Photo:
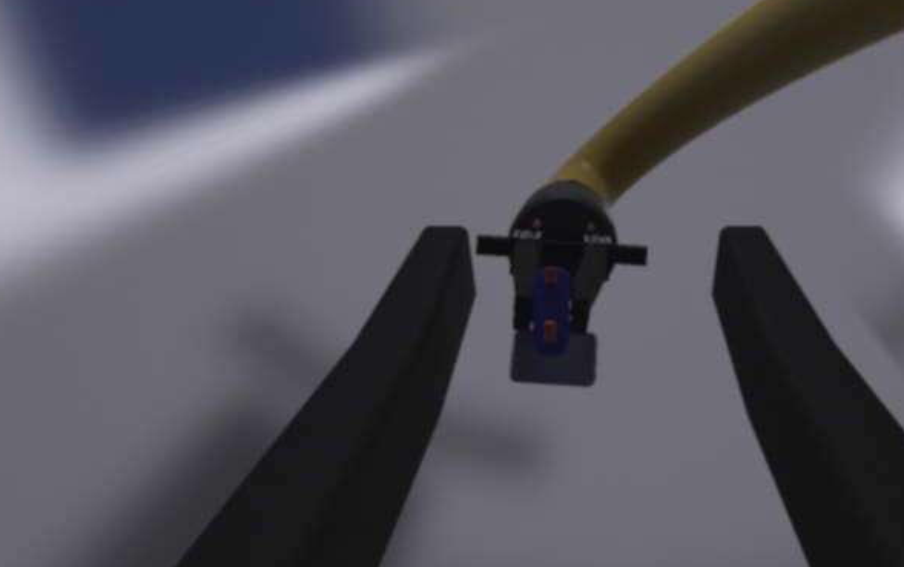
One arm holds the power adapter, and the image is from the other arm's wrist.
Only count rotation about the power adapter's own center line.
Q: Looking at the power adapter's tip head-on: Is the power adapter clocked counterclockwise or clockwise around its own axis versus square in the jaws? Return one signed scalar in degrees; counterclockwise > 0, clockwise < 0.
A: +3
